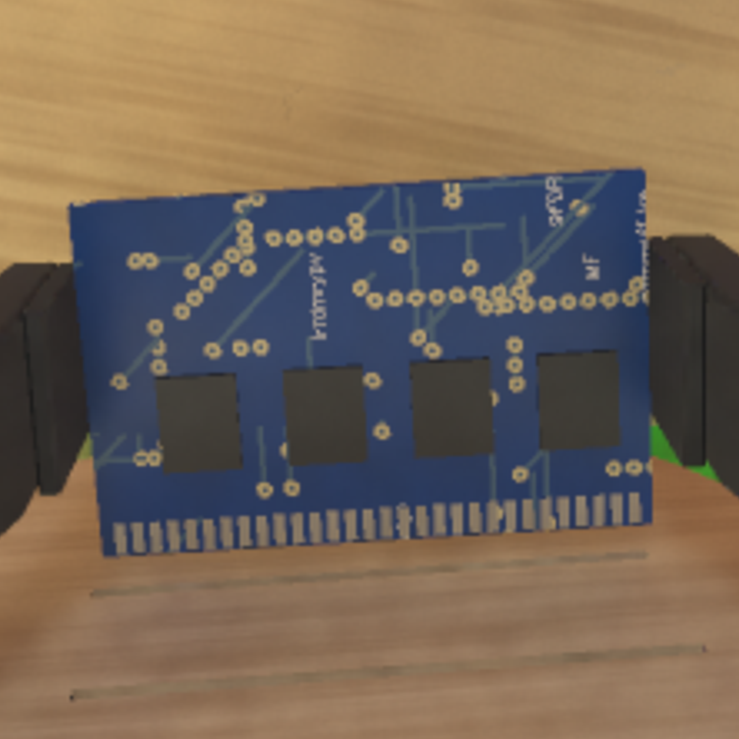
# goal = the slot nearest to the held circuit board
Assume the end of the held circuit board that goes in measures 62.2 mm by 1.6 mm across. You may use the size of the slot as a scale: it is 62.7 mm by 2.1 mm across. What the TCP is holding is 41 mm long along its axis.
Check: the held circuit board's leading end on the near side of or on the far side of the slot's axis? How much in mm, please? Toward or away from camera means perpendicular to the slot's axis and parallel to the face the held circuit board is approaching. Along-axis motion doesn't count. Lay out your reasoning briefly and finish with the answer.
Leading end at (377, 539), slot at (373, 573)
Gap along the axis ≈ 3.1 mm
Pushed straight in, it lands at (378, 564)
Its miss has a component of 9.2 px to the far side
Scale that way ≈ 3.8 px/mm
Offset = 9.2 / 3.8 = 2.4 mm
Answer: 2.4 mm to the far side
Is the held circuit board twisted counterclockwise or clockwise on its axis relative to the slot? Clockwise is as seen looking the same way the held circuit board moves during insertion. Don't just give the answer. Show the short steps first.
Across its leading end, its midline runs from (113, 554) to (642, 523)
Matched to the slot, that would run from (111, 561) to (638, 516)
So it's rolled about 4° clockwise
Answer: clockwise
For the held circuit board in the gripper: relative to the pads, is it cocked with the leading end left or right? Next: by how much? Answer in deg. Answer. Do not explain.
1° right
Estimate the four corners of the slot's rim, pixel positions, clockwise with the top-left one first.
(98, 588), (640, 550), (644, 558), (97, 597)
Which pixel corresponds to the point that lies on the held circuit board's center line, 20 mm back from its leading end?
(367, 370)
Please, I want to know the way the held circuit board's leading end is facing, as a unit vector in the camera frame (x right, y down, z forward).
[0.06, 0.98, 0.21]
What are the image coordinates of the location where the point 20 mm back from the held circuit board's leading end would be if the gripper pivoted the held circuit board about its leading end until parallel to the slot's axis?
(370, 370)
